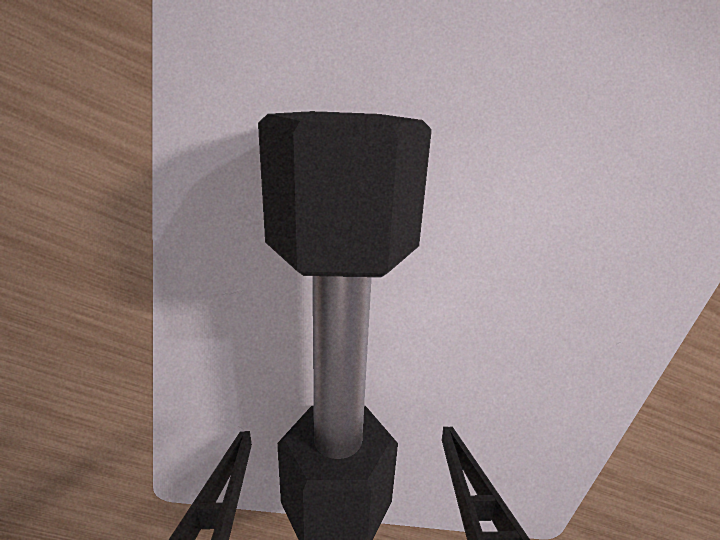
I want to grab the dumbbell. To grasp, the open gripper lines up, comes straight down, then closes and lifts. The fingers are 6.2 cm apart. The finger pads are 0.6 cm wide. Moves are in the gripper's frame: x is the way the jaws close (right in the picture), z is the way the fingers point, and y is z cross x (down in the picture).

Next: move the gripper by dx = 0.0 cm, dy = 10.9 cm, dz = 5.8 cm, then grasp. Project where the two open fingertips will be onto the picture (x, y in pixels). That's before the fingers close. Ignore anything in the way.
(293, 499) and (402, 496)

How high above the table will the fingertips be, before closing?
1.9 cm

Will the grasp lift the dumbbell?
No.
